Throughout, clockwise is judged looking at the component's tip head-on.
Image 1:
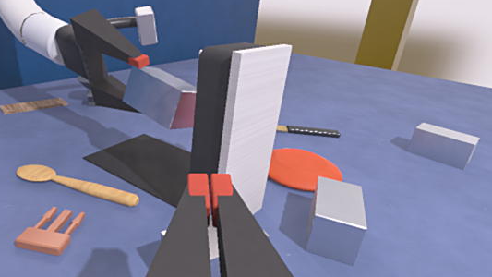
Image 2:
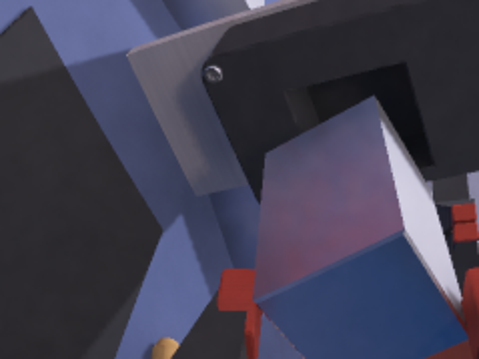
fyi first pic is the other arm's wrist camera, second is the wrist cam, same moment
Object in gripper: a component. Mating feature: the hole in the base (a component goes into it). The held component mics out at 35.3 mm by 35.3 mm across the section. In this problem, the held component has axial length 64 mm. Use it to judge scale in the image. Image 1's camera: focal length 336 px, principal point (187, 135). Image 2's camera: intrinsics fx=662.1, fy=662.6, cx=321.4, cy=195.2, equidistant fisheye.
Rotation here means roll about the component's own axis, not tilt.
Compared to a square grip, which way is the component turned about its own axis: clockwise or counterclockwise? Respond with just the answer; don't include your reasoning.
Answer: clockwise
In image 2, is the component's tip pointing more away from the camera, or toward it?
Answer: away
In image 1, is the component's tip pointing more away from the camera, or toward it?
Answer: toward
